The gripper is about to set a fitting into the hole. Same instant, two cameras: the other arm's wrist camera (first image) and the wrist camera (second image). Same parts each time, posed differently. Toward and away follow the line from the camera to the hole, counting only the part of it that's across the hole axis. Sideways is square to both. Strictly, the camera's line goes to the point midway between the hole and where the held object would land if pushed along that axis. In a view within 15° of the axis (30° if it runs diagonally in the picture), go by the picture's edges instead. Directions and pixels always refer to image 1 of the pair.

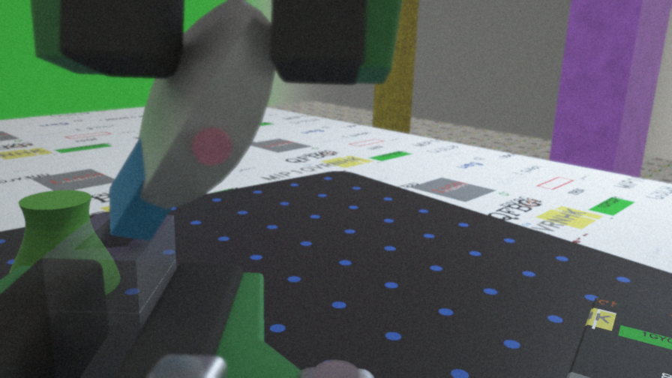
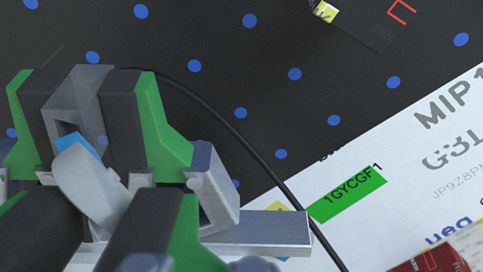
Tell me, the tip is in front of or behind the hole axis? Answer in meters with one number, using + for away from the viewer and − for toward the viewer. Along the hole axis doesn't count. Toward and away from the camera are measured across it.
-0.0014
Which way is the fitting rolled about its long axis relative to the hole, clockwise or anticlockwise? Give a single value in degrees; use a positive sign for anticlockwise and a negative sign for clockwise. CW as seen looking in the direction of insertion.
24
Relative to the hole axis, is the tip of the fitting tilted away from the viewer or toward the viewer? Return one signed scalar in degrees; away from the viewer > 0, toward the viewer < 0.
15
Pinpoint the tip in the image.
(128, 218)
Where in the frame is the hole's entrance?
(114, 234)
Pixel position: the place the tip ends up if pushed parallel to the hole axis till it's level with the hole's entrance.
(129, 236)
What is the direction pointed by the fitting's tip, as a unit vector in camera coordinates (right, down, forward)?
[-0.57, 0.78, 0.27]

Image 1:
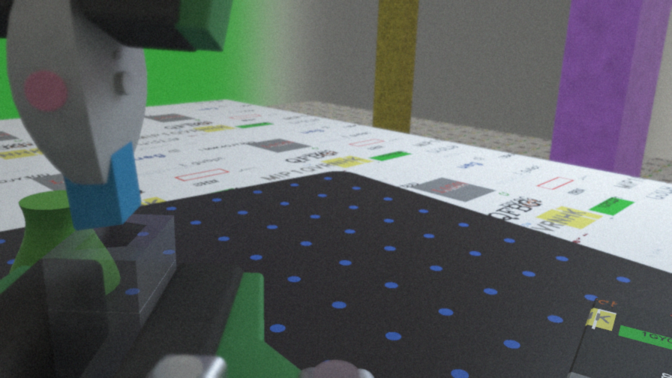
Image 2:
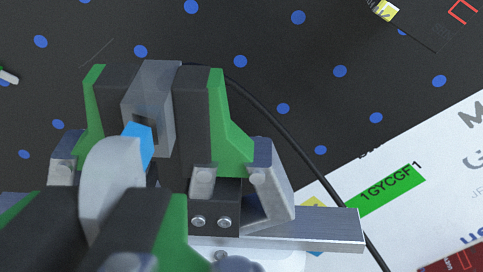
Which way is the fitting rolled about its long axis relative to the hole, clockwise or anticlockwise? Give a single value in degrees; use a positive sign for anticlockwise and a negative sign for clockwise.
0
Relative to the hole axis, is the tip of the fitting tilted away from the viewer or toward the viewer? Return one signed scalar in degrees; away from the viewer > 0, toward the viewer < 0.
0
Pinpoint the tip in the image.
(112, 215)
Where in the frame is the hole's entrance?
(114, 234)
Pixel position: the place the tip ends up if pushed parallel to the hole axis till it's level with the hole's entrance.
(114, 234)
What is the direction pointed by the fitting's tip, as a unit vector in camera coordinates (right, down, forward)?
[0.05, 0.95, 0.31]

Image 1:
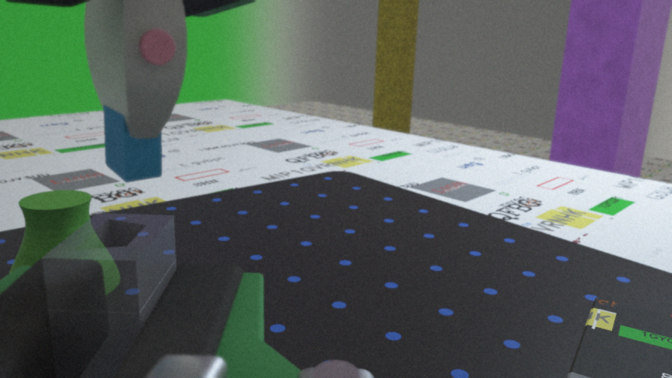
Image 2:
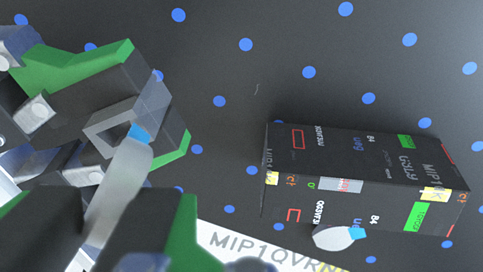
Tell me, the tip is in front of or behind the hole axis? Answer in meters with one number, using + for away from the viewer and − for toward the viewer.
0.0065
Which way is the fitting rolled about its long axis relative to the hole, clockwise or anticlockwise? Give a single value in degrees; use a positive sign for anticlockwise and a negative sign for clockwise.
34
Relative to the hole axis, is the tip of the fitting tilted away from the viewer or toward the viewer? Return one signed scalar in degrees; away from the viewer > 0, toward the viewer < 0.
-1
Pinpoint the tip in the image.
(134, 172)
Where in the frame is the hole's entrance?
(114, 234)
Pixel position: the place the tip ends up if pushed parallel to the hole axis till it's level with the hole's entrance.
(137, 215)
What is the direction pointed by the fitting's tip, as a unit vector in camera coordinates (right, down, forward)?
[-0.07, 0.97, 0.25]

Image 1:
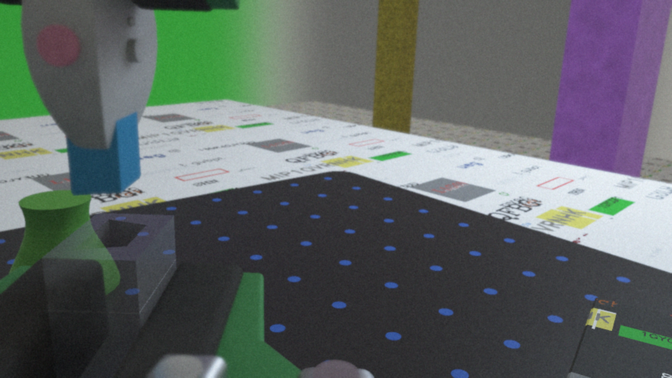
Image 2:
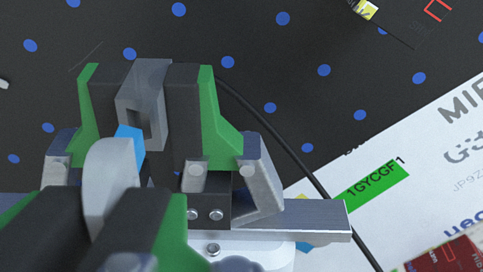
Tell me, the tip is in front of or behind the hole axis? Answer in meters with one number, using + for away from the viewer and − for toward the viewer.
0.0000
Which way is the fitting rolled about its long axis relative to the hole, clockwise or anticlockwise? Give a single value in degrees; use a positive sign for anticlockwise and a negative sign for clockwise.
0
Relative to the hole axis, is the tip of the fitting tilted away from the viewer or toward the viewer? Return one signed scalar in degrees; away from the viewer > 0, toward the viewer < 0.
0
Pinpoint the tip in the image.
(110, 184)
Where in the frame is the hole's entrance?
(114, 234)
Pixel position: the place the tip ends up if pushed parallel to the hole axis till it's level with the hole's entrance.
(114, 234)
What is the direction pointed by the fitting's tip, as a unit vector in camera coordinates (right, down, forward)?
[-0.03, 0.96, 0.28]

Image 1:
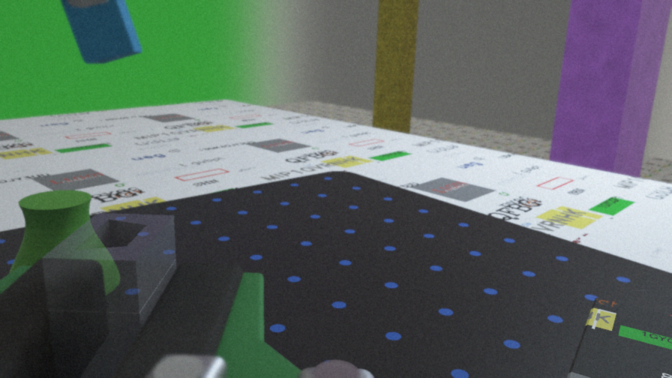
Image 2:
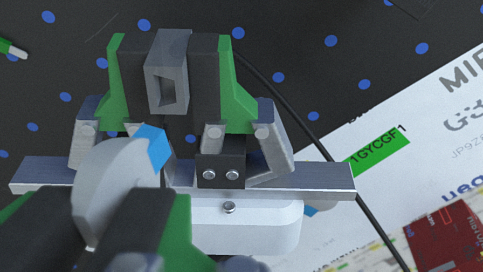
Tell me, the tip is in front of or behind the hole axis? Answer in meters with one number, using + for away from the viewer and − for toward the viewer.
-0.0008
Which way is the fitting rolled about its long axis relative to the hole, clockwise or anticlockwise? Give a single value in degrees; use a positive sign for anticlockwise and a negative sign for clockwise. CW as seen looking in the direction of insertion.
11
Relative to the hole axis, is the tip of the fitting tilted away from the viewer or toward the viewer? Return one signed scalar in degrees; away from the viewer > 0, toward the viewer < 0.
-7
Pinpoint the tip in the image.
(116, 57)
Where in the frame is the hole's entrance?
(114, 234)
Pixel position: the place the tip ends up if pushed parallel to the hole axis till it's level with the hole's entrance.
(129, 235)
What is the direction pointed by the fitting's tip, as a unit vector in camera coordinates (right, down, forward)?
[0.26, 0.93, 0.25]
